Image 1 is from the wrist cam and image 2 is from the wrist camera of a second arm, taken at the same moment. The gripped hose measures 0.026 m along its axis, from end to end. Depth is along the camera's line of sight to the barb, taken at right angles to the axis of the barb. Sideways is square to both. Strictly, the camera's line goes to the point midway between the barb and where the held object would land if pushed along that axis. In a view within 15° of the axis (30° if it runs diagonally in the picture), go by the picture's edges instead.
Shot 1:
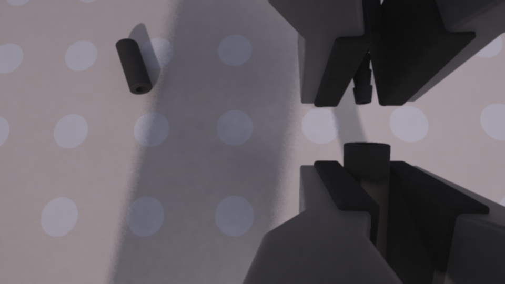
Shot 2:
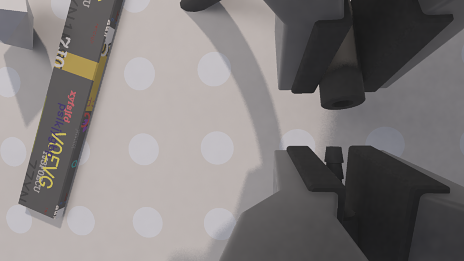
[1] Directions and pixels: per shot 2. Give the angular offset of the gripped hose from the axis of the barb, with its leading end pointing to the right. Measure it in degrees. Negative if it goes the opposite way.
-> +5
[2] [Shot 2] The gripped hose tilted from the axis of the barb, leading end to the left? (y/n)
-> no
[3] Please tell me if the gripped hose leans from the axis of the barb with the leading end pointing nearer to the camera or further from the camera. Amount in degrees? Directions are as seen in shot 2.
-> 12 deg nearer
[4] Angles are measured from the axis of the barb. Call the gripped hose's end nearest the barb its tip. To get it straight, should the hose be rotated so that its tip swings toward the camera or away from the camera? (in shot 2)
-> Away from the camera
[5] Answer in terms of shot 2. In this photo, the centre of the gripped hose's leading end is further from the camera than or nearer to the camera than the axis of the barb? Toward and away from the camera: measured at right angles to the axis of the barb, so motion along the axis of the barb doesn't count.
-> nearer
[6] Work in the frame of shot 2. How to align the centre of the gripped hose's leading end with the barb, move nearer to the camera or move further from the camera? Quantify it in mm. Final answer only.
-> 2.6 mm further
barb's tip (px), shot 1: [363, 102]
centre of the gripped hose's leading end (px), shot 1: [366, 144]
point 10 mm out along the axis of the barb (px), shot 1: [365, 139]
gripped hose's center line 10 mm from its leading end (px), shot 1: [365, 182]
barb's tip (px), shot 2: [333, 146]
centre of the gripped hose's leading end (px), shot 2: [342, 104]
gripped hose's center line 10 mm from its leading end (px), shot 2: [338, 69]
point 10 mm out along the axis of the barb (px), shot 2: [333, 111]
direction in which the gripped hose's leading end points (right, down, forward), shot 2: [-0.01, 0.97, -0.22]
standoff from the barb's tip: 11.6 mm
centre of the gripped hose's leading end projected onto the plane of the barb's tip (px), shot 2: [342, 147]
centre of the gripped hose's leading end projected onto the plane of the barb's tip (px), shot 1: [363, 99]
